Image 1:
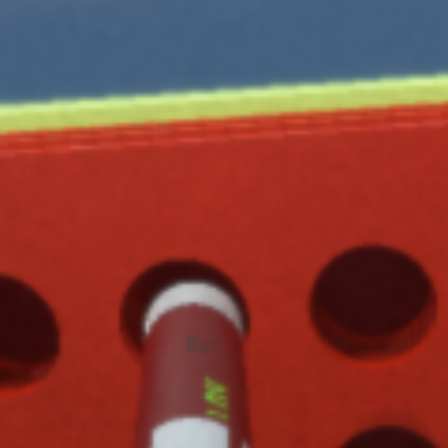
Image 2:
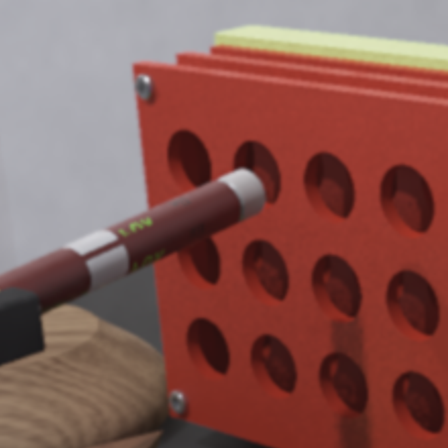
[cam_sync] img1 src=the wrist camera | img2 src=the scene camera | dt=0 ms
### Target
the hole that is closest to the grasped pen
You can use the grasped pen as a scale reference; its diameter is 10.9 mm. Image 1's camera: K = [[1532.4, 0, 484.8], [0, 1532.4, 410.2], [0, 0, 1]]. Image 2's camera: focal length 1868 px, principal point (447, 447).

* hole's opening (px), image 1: (184, 322)
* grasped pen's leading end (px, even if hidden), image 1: (194, 326)
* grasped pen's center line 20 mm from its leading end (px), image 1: (193, 382)
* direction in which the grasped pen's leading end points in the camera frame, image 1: [-0.17, -0.34, 0.92]
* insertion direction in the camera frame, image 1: [-0.07, -0.28, 0.96]
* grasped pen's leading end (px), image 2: (250, 191)
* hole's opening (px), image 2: (329, 187)
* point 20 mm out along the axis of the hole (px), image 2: (269, 205)
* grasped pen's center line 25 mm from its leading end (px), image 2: (175, 225)
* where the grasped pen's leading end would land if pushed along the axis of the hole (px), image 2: (342, 164)
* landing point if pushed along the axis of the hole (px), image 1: (218, 273)

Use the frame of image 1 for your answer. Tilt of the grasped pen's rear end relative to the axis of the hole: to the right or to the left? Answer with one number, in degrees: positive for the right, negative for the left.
+6

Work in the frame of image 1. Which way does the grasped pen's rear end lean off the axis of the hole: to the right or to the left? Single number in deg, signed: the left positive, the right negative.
-6

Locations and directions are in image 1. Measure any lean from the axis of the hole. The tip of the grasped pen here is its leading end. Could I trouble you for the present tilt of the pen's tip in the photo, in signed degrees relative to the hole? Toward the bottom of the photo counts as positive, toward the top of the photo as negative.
-4°

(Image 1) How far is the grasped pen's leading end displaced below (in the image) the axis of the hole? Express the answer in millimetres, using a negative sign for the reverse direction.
-6.6

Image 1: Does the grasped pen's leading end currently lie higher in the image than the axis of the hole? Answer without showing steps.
yes
